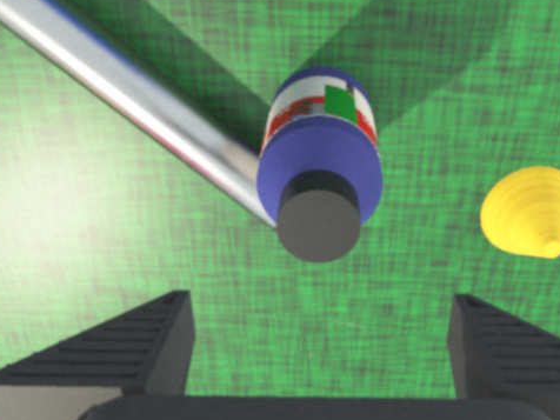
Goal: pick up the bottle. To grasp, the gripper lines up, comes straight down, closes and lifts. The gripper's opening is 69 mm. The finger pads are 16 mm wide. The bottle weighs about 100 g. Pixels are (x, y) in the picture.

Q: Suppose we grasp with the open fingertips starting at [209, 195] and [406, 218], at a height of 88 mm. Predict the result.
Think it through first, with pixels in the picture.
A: Way in: clear.
The fingers overlap it by 14 mm from their tips.
Width at the pads: 27 mm
Once gripped, the pads press on it head-on.
Weight: about 100 g
Center of mass: [320, 155], 0 mm horizontally from the middle of where it's gripped
The pads can hold that.
Answer: It's held firmly, and lifts cleanly.
